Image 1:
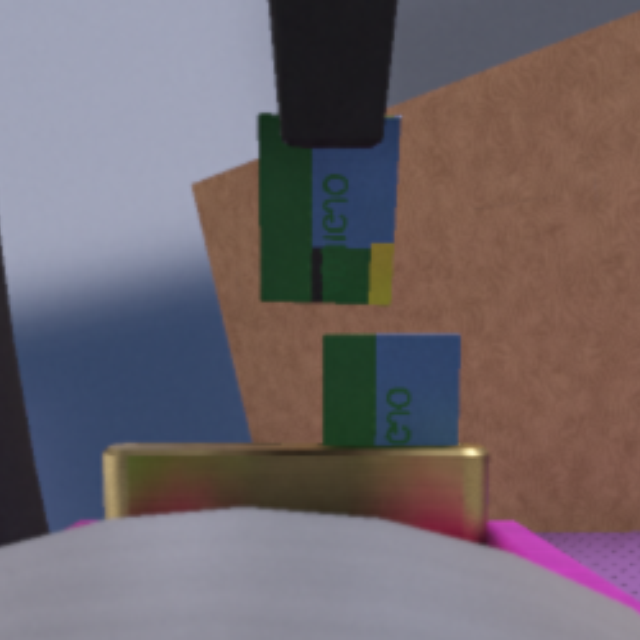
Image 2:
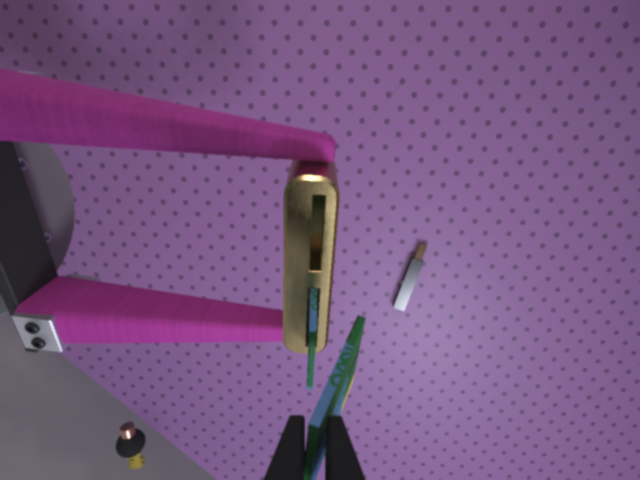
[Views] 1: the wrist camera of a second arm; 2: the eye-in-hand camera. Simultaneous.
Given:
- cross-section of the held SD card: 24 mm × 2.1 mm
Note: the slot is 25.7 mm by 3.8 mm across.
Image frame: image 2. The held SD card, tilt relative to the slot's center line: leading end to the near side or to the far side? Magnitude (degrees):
2 deg to the far side
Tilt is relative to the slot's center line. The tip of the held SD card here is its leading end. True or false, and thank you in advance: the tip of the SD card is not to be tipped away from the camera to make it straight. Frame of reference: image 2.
True
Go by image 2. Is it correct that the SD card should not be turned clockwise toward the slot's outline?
Yes
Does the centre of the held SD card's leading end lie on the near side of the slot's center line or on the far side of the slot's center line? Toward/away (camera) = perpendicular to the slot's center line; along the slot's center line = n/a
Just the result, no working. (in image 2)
Far side
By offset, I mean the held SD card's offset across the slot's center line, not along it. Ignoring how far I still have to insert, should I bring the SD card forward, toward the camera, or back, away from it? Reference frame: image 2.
I should bring it forward.
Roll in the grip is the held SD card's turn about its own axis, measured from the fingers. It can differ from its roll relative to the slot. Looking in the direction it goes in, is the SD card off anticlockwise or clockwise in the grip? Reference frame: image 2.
clockwise
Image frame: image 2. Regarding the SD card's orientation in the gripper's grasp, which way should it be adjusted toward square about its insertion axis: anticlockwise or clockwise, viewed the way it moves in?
Anticlockwise
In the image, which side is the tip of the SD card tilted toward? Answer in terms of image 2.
Right
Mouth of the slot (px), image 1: (209, 444)
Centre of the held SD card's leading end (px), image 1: (325, 302)
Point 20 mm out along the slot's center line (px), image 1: (206, 330)
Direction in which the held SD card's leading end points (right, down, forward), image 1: [-0.02, 0.85, 0.53]
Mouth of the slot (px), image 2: (317, 235)
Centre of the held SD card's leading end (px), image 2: (355, 350)
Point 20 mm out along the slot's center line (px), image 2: (316, 271)
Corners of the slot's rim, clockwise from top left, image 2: (312, 194), (325, 195), (321, 271), (309, 271)
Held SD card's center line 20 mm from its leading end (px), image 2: (329, 411)
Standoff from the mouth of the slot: 25.4 mm
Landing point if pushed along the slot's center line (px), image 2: (348, 293)
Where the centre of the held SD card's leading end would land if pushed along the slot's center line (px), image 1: (325, 440)
